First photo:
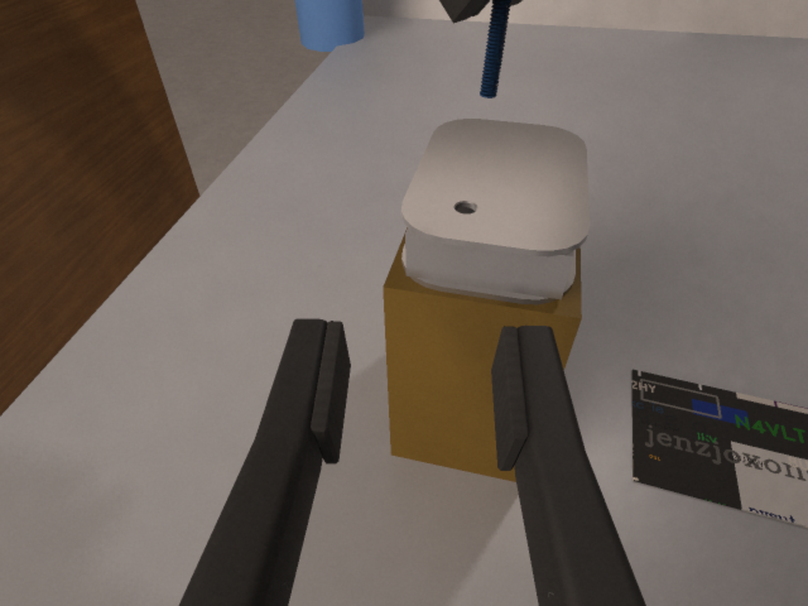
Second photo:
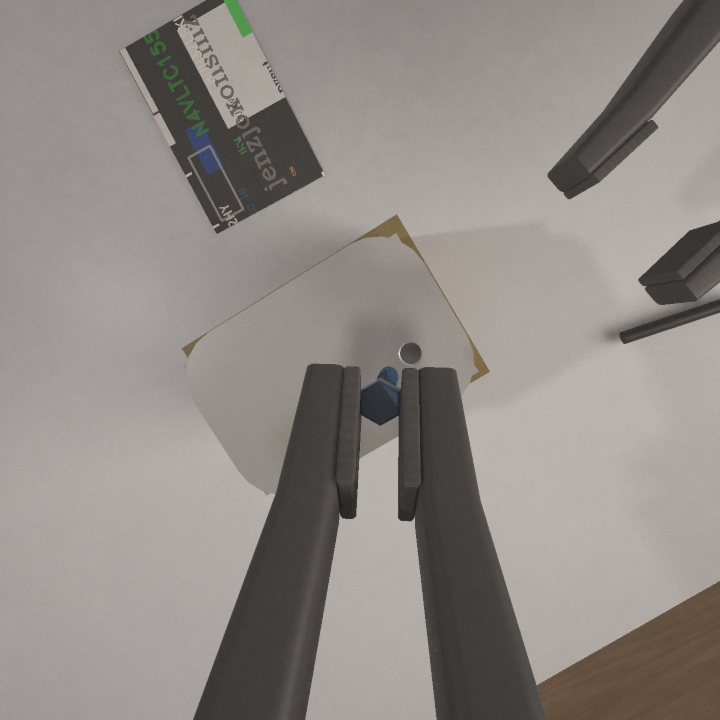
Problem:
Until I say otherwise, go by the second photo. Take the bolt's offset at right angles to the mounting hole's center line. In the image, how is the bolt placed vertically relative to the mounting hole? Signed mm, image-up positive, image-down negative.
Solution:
-1.0 mm
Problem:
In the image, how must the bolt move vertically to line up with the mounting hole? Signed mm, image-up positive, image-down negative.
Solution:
+1.0 mm
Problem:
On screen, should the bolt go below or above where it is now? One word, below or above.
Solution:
above
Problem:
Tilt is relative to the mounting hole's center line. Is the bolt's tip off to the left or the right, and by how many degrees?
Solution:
The right, 4°
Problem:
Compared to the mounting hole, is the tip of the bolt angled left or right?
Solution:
Right.
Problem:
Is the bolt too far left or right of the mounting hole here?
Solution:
left
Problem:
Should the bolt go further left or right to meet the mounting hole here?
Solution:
right
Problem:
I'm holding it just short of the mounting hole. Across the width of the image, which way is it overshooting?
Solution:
To the left.
